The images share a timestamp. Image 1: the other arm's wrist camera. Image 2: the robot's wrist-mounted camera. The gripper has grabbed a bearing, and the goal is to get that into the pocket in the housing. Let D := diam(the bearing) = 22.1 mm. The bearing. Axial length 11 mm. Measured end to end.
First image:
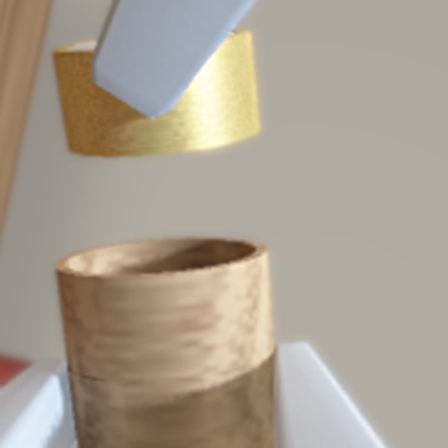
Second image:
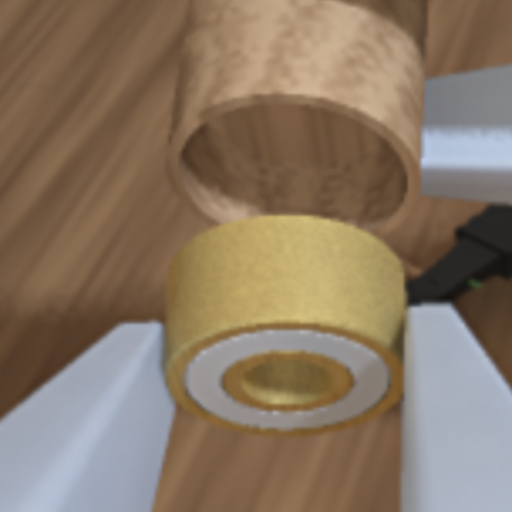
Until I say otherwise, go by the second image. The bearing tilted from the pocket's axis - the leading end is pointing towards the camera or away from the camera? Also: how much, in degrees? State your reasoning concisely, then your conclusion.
Leading end at (286,282)
10 mm back along its center line: (287,376)
If it were straight, that would be at (278,374)
The difference has a component of 1.0 px away from the camera
At about 5.56 px/mm, that's 1.0 / 5.56 = 0.2 mm
Its rear end leans asin(0.2 / 10) = 1° that way, so its leading end points towards the camera
So: 1° towards
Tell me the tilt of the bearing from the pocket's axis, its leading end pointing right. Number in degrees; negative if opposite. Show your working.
Leading end at (286,282)
10 mm back along its center line: (287,376)
If it were straight, that would be at (278,374)
The difference has a component of 9.3 px right
At about 11.09 px/mm, that's 9.3 / 11.09 = 0.8 mm
Its rear end leans asin(0.8 / 10) = 5° that way, so its leading end points left
So: -5
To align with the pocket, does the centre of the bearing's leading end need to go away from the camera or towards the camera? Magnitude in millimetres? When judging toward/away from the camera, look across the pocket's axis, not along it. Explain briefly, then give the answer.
The second image: leading end at (286,282), pocket at (294,178)
The first image: leading end at (164,138), pocket at (161,255)
Let g be the gap along the axis, d the offset away from the second image's camera, and s the offset to the right in the second image
s ≈ 0.2 mm
In the second image it looks 9.7 mm out along the axis: 0.79 g + 0.61 d = 9.7
In the first image it looks 1.6 mm across the axis (right is positive): -0.96 d - 0.28 s = 1.6
Solving: g = 13.6 mm, d = -1.7 mm
So: 1.7 mm away
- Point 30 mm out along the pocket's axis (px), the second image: (269,446)
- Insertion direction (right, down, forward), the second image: [0.02, -0.88, 0.47]
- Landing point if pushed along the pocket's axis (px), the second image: (297,168)
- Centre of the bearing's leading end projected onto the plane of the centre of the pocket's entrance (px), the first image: (175,255)
